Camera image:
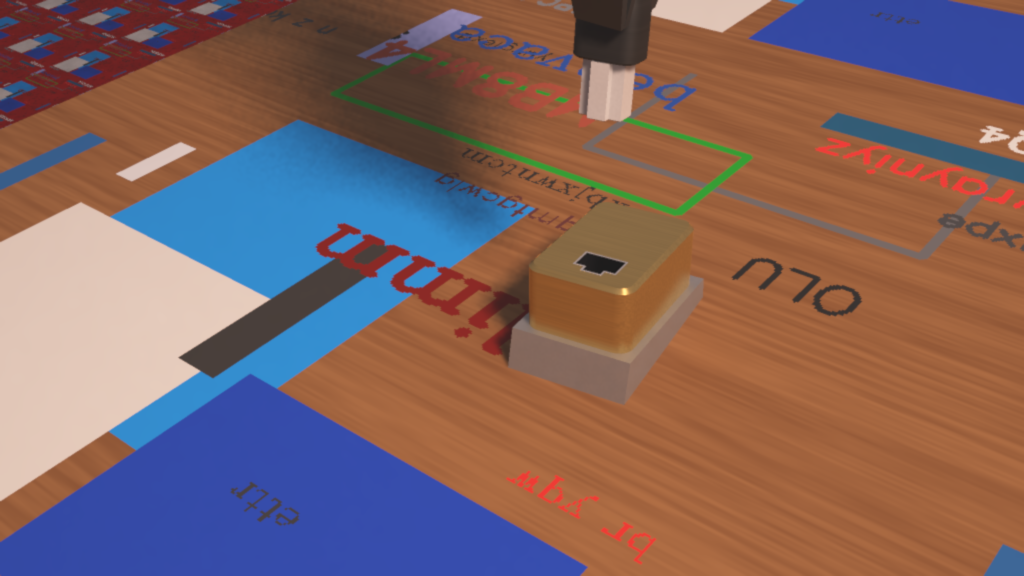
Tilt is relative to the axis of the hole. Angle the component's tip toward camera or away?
away

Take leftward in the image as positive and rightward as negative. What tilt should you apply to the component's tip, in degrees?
-3°

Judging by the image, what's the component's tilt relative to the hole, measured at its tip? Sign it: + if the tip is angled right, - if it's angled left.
-3°
